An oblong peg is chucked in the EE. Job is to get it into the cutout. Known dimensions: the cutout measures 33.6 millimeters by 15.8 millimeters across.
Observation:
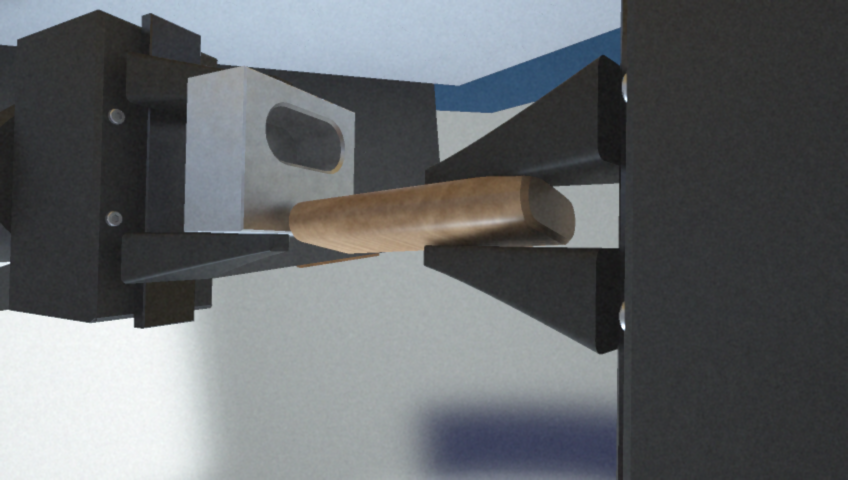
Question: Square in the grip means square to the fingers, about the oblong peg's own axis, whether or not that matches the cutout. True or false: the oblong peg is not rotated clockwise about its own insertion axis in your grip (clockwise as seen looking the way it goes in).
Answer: False
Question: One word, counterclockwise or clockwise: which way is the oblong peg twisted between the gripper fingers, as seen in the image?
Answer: clockwise
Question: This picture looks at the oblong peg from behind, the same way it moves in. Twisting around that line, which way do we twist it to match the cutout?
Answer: Counterclockwise.
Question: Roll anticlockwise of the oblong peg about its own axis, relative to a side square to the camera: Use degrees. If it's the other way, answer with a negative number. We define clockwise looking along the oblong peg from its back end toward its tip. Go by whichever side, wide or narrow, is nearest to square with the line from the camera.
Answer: -16
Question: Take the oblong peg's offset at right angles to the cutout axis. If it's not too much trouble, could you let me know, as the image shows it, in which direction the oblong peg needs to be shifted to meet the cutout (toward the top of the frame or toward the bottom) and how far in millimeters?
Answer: Toward the top of the frame, 26.9 mm
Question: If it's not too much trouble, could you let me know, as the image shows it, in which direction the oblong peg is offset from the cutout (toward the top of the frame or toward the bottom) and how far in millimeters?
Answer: Toward the bottom of the frame, 26.9 mm
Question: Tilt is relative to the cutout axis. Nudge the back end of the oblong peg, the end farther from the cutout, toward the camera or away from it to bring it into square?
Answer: Away from it
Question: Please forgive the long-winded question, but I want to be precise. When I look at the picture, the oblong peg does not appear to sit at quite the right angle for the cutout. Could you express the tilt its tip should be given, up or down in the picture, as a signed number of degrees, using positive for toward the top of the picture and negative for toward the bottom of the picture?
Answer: +4°
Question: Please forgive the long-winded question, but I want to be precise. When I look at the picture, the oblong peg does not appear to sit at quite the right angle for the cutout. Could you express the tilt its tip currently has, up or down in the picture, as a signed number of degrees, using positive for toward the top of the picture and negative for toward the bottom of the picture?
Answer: -4°
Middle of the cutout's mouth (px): (309, 140)
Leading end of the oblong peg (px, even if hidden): (325, 229)
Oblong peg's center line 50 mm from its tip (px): (466, 217)
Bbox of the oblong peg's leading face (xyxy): [289, 206, 356, 249]
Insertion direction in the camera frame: [-0.88, -0.01, 0.47]
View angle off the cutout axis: 50°
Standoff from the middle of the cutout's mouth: 3.8 mm
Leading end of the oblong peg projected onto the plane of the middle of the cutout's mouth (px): (315, 229)
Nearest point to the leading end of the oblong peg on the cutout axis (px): (319, 139)
